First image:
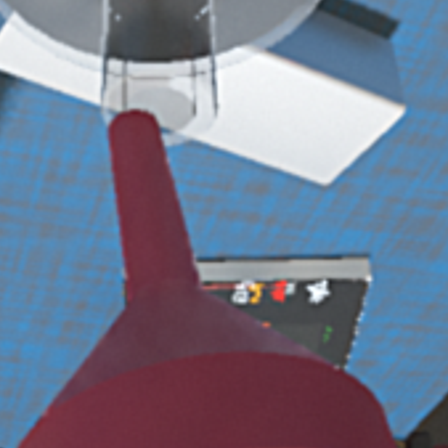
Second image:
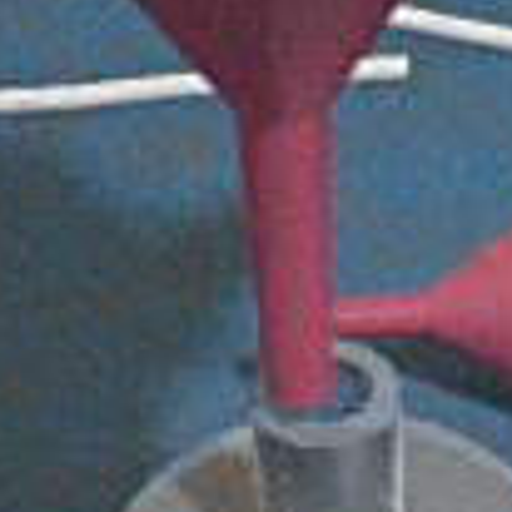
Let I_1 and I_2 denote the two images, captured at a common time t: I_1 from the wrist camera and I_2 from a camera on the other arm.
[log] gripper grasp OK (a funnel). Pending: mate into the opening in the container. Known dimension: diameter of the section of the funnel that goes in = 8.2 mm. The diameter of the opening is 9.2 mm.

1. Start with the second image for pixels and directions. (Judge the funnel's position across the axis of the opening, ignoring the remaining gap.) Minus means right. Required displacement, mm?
-2.4 mm

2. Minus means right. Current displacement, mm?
2.4 mm

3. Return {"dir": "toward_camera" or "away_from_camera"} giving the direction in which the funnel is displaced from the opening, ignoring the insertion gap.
{"dir": "toward_camera"}

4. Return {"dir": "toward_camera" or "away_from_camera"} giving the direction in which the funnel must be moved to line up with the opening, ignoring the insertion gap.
{"dir": "away_from_camera"}

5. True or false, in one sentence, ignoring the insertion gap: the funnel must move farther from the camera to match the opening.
True, it must move farther from the camera.

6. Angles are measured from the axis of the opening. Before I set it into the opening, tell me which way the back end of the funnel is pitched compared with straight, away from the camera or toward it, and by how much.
Away from the camera by 13°

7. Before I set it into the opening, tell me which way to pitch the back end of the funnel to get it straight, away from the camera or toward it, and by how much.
Toward the camera by 13°

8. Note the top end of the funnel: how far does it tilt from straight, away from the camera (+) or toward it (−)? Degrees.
13°
